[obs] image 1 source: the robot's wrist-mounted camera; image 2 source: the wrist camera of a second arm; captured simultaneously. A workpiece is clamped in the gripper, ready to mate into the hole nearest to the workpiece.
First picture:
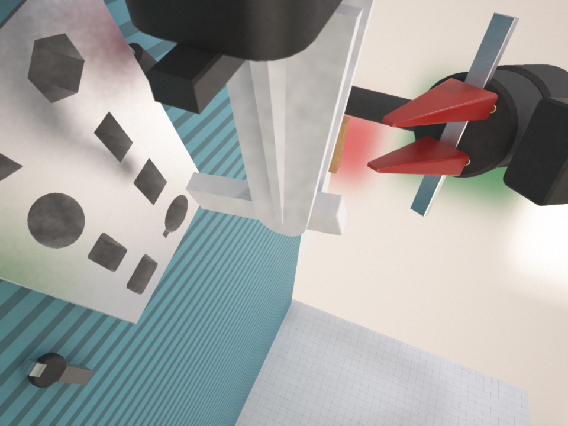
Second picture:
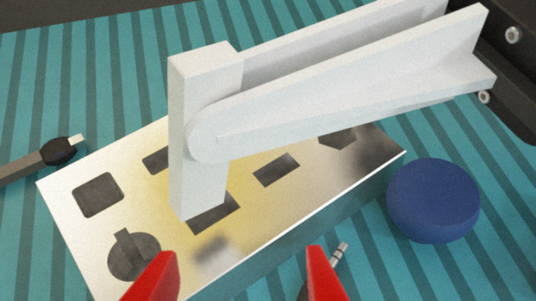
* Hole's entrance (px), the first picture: [151, 182]
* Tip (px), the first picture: [197, 190]
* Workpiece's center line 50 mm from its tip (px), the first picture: [303, 209]
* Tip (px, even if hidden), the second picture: [196, 204]
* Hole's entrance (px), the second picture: [209, 210]
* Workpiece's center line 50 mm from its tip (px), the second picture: [203, 103]
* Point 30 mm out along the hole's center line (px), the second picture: [198, 165]
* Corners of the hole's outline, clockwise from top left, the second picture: [178, 212], [223, 185], [240, 207], [195, 236]
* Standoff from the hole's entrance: 17.8 mm
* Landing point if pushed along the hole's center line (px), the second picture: [203, 228]
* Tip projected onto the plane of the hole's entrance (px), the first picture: [163, 179]
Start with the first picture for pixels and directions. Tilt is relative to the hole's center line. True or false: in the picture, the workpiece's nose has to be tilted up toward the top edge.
True
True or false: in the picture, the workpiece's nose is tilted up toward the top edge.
False
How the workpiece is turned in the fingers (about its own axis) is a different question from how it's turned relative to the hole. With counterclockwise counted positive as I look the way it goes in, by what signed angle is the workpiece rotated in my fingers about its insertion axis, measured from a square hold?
12°
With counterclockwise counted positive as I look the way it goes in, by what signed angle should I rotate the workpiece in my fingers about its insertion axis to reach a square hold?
-12°
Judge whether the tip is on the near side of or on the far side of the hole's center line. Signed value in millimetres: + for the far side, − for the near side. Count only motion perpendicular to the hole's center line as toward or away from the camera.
7.8
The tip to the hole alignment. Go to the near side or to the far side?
Near side
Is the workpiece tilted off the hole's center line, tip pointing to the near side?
No
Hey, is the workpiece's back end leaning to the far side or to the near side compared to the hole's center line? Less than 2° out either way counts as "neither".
Near side
